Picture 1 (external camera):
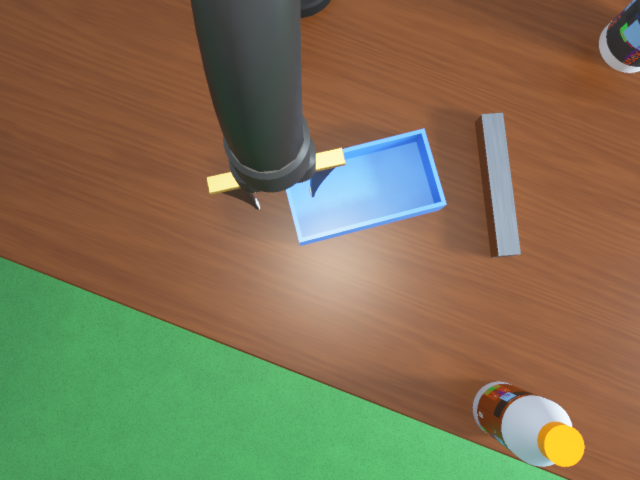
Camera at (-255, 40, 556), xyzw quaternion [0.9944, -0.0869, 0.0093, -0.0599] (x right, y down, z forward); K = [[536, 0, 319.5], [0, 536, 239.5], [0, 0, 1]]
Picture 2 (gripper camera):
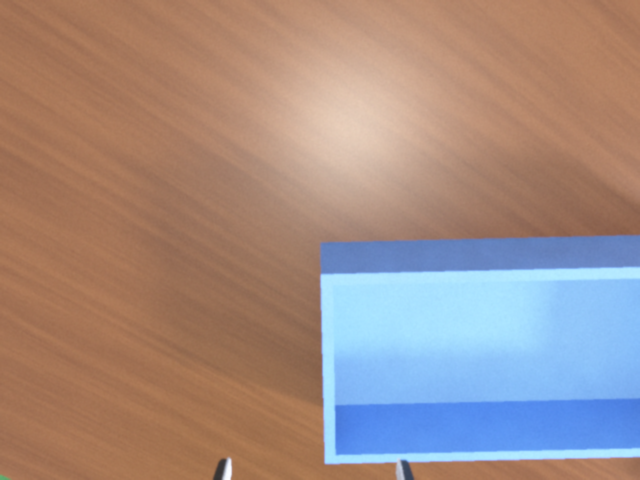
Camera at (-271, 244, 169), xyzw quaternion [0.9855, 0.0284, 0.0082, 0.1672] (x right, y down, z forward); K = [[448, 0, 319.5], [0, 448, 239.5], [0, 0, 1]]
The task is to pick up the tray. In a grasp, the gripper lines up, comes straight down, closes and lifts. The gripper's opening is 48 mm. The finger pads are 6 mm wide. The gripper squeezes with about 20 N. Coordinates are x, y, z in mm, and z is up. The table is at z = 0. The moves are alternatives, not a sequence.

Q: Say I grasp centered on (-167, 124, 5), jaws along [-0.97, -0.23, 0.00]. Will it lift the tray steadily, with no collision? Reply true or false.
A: false

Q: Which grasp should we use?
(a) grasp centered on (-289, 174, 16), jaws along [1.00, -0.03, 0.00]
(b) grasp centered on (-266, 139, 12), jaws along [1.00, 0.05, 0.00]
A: (b)

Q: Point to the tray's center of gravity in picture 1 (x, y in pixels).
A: (360, 189)

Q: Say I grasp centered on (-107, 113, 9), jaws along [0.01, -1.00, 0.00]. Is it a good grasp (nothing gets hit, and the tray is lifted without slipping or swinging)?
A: No.

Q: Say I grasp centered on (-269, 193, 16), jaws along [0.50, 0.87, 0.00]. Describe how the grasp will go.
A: The fingers miss it, and close on air.

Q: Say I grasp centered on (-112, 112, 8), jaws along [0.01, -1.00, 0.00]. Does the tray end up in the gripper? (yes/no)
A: no

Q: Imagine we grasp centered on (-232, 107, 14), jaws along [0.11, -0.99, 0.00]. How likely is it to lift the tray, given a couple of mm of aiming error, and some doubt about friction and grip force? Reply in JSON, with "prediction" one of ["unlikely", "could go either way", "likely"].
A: {"prediction": "likely"}
